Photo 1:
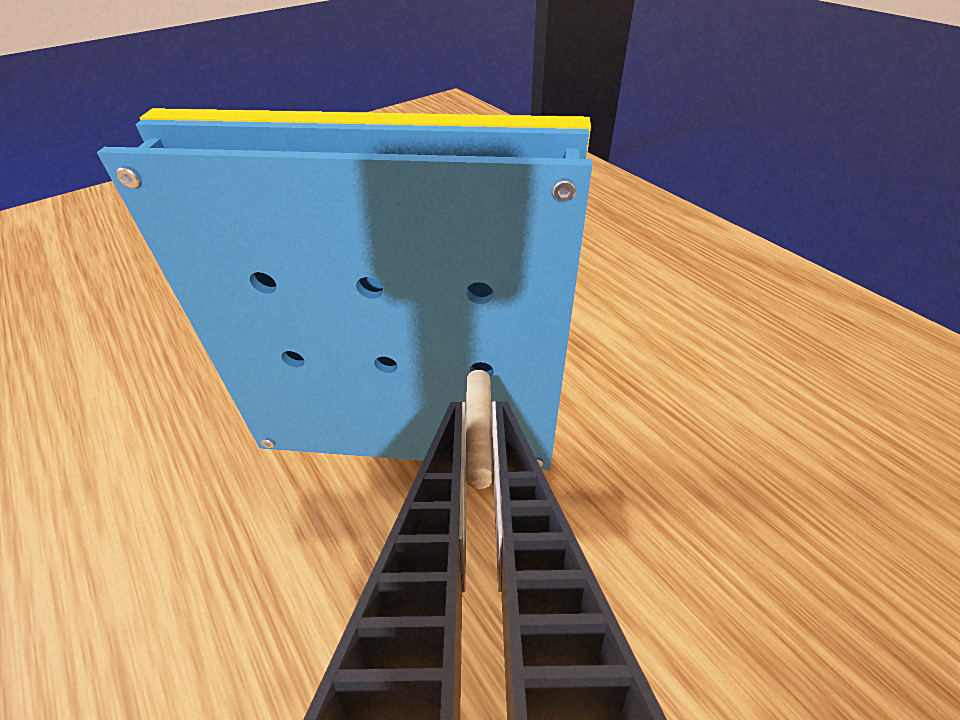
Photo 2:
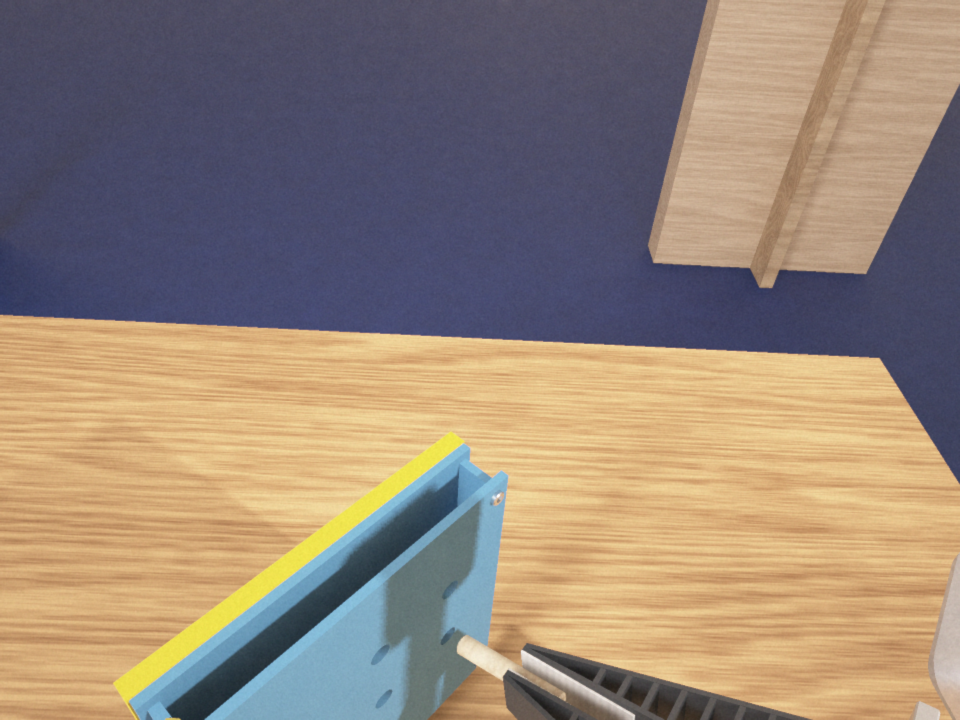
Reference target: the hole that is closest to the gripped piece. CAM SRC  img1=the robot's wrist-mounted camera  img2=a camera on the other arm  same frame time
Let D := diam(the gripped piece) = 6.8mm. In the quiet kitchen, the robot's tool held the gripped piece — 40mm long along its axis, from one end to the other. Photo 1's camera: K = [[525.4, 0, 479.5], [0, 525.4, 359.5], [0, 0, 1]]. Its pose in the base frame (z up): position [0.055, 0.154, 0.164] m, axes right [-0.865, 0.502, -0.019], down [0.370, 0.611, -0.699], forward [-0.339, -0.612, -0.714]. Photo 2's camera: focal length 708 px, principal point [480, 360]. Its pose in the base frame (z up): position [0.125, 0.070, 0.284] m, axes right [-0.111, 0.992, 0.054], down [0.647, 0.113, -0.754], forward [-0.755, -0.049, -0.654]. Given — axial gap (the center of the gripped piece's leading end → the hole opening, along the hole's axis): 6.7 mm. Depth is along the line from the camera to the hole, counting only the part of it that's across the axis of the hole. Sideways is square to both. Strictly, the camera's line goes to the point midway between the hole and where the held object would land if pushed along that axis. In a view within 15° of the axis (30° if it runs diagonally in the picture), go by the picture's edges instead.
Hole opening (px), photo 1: [481, 370]
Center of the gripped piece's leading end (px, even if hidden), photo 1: [478, 378]
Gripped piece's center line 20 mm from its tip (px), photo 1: [479, 423]
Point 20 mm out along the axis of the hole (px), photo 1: [474, 422]
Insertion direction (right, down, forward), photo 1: [0.10, -0.71, 0.69]
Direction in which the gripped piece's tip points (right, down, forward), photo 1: [-0.01, -0.57, 0.82]
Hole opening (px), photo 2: [447, 636]
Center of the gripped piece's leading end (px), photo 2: [461, 643]
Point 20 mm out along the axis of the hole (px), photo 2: [490, 674]
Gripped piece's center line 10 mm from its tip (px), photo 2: [485, 657]
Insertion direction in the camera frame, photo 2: [-0.74, -0.47, 0.48]
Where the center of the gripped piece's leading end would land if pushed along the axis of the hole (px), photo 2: [447, 630]
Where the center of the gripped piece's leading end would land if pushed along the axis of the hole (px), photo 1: [480, 361]

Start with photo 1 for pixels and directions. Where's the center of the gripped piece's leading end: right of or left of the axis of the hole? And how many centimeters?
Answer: 0.06 cm left

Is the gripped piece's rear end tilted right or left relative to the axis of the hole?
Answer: Right

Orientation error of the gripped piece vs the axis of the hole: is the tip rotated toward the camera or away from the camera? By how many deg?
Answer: 11° away

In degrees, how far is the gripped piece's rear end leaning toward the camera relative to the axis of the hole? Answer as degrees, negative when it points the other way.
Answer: 11

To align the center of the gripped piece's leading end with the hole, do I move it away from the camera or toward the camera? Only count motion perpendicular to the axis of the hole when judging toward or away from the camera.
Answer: Away

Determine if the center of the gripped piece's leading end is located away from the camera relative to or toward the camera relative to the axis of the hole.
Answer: Toward
